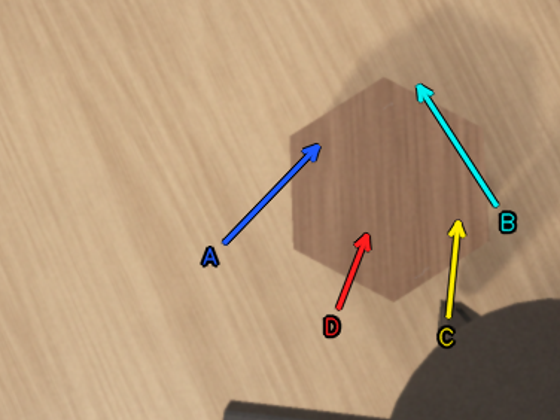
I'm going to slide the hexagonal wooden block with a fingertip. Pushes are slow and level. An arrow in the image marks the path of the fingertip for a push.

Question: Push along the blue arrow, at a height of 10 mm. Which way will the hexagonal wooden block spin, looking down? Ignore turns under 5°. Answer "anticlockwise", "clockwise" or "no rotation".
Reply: clockwise
